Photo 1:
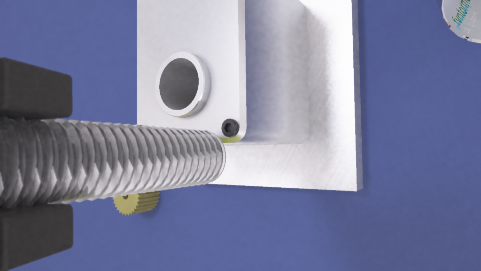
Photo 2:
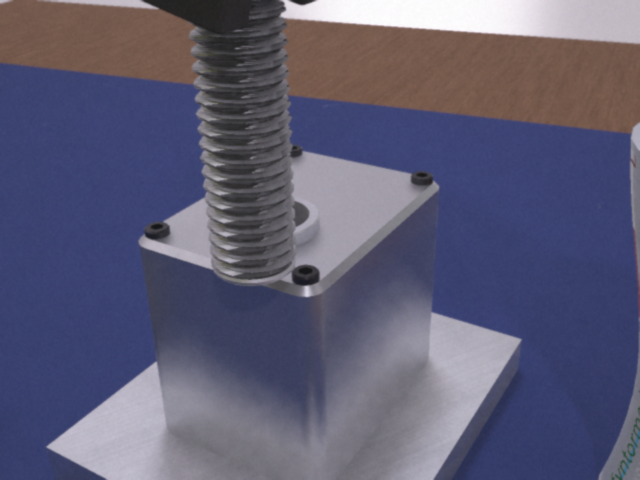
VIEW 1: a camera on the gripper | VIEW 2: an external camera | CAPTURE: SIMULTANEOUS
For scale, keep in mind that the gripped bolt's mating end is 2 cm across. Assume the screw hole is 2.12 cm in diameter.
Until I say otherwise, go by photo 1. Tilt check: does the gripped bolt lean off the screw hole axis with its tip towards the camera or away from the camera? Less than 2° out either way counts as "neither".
neither
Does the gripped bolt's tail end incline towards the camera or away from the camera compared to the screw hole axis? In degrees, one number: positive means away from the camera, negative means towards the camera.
0
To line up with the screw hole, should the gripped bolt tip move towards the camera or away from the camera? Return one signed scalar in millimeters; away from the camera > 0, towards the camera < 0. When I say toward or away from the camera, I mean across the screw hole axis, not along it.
20
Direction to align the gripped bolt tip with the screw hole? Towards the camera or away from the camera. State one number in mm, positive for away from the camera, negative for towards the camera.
20
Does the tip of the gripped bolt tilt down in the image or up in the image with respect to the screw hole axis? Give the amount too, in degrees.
0°
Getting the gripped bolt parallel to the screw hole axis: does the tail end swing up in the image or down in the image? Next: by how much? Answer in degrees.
0°
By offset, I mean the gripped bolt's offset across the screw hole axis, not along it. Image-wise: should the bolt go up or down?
Up
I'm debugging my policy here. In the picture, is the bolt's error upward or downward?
Downward
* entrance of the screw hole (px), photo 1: (178, 84)
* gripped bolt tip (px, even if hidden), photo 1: (205, 156)
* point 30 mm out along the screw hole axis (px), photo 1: (116, 69)
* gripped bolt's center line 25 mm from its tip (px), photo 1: (155, 158)
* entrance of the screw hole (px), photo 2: (270, 214)
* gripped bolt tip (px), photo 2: (254, 265)
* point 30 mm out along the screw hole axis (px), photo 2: (264, 108)
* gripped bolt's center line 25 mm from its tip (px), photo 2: (247, 165)
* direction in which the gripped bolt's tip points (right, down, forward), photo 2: [0.02, 0.88, 0.47]
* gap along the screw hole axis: 3 mm
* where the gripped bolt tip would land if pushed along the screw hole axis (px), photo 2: (255, 277)
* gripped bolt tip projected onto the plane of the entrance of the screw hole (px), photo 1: (210, 156)
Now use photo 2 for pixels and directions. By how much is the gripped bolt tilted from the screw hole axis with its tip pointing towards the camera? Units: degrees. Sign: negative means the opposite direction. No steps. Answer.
0
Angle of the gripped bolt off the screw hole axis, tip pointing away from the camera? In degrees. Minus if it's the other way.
0
